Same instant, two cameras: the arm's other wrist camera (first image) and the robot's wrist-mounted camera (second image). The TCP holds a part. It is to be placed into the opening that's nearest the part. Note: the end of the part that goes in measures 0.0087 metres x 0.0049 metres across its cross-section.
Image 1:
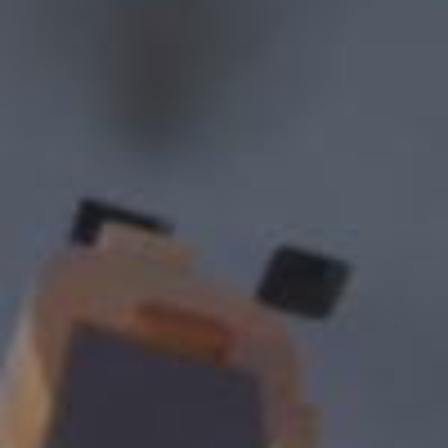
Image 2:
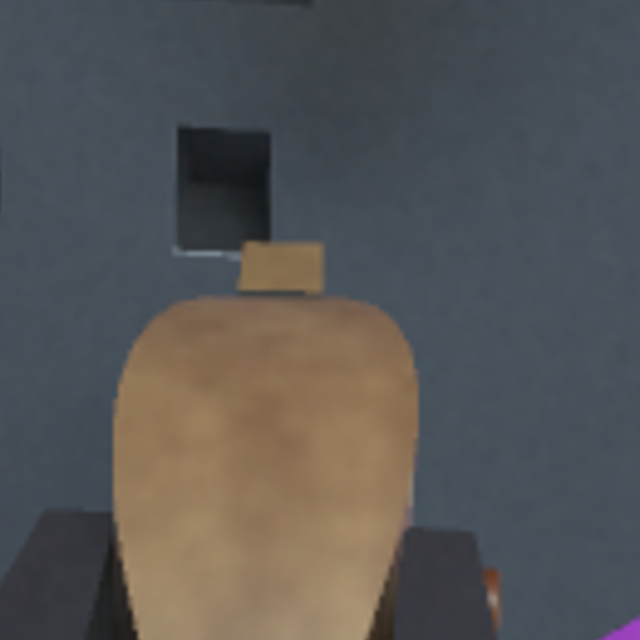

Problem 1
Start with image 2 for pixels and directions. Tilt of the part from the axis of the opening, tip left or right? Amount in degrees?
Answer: left, 4 degrees

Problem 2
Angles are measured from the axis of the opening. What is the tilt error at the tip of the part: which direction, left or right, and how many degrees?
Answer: Left, 4°

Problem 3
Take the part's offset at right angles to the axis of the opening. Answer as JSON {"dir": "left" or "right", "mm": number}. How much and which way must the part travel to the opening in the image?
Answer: {"dir": "left", "mm": 5}

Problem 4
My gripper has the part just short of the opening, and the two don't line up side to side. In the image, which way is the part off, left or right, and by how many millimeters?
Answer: Right, 5 mm
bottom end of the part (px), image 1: (141, 251)
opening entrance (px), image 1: (120, 233)
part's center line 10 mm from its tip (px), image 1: (140, 311)
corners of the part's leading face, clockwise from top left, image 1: (107, 221), (188, 244), (173, 280), (93, 258)
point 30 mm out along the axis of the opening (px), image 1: (108, 432)
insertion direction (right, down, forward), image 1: [-0.11, -0.41, 0.90]
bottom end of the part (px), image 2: (281, 295)
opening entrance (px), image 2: (221, 193)
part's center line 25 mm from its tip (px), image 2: (260, 599)
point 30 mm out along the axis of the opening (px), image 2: (147, 527)
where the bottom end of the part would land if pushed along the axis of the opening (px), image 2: (296, 209)
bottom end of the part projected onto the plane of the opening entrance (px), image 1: (143, 200)

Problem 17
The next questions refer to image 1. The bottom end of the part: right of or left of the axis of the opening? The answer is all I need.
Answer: right

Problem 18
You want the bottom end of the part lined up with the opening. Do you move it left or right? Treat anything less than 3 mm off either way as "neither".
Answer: neither

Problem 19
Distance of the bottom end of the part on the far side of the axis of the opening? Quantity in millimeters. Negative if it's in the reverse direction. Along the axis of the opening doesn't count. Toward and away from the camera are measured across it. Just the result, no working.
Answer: -5

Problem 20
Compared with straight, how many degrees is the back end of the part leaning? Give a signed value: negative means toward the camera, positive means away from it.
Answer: -4°

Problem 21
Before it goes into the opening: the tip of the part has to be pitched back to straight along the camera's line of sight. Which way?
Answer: Toward the lens
